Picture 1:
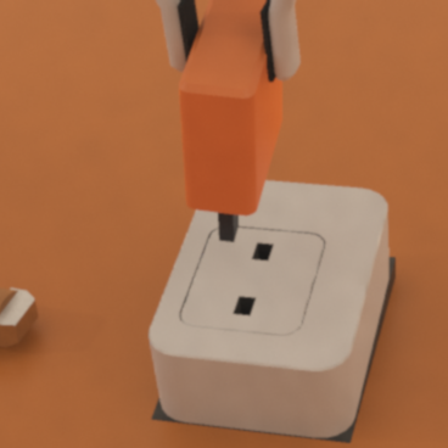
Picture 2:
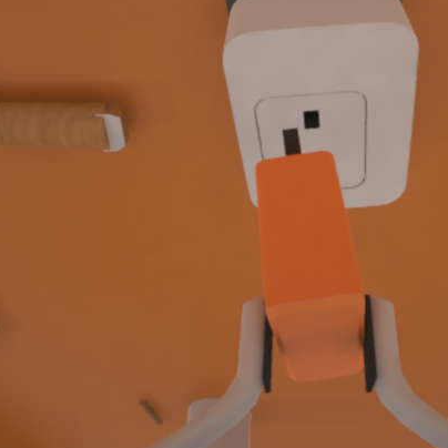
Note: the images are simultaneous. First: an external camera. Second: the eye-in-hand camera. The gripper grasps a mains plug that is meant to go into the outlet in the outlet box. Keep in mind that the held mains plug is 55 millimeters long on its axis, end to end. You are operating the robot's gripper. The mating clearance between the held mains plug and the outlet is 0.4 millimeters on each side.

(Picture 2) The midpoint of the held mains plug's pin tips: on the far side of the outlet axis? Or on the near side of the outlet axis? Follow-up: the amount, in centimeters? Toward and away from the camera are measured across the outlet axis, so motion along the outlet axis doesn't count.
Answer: 0.91 cm to the near side
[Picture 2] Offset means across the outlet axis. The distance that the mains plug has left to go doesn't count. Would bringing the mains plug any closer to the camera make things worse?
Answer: Yes
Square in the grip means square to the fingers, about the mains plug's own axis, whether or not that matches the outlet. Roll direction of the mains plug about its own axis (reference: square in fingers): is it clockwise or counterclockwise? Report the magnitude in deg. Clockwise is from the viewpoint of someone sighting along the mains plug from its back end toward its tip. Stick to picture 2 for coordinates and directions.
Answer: 6 degrees counterclockwise
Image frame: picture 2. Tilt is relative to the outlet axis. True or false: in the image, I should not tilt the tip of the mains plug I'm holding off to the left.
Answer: True
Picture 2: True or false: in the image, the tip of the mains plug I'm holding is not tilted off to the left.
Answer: False
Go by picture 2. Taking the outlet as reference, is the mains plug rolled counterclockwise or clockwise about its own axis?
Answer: Counterclockwise
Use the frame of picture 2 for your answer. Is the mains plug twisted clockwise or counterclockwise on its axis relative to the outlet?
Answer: Counterclockwise
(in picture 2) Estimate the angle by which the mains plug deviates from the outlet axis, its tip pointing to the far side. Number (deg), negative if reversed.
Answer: -2
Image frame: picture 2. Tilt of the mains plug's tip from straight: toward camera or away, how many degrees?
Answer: Toward, 2°
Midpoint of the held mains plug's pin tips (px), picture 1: [237, 206]
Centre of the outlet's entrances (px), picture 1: [253, 278]
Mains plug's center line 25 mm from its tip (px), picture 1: [234, 134]
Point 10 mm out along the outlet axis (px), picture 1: [250, 250]
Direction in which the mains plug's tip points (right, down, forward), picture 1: [0.02, 0.67, 0.75]
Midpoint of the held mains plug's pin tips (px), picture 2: [295, 164]
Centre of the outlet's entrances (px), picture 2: [313, 146]
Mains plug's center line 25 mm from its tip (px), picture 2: [306, 237]
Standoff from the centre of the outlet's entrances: 1.69 cm
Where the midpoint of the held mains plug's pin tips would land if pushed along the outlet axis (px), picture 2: [294, 125]
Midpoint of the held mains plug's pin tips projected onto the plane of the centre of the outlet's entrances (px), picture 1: [242, 254]
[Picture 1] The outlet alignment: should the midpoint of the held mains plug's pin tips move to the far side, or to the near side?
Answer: Near side
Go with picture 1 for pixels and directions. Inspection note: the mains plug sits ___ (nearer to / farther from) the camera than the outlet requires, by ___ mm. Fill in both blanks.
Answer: Farther from, 10.4 mm
